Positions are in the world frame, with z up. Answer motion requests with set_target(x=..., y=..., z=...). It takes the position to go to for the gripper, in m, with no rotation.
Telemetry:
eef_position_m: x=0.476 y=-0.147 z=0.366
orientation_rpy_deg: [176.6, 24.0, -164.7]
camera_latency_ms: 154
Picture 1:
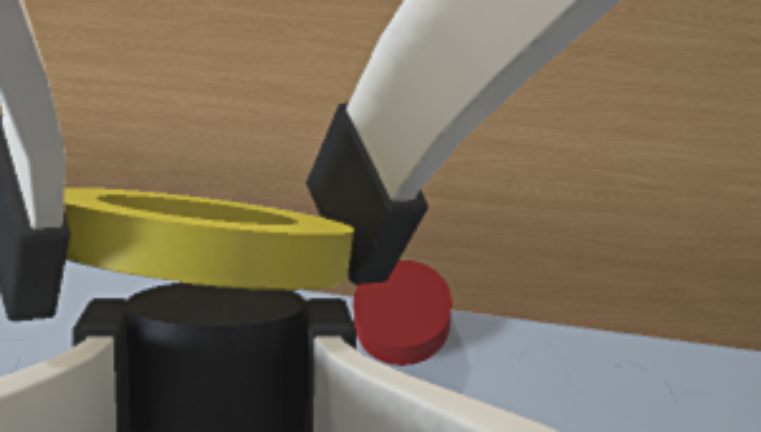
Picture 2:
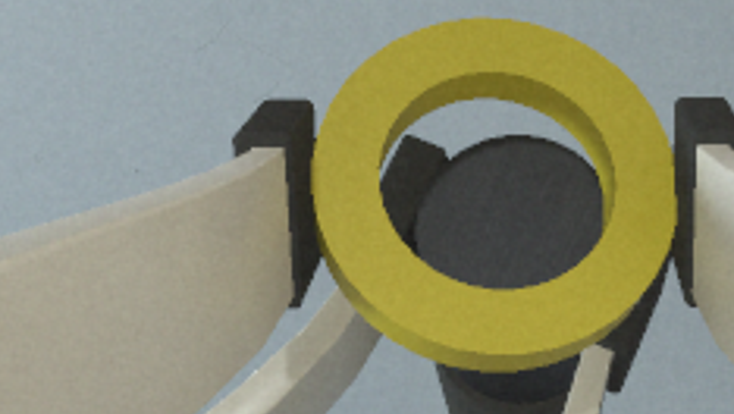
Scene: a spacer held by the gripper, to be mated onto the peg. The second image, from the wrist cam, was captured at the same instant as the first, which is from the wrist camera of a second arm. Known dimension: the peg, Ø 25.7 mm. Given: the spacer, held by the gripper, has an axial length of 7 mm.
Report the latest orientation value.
[176.6, 24.0, -164.7]
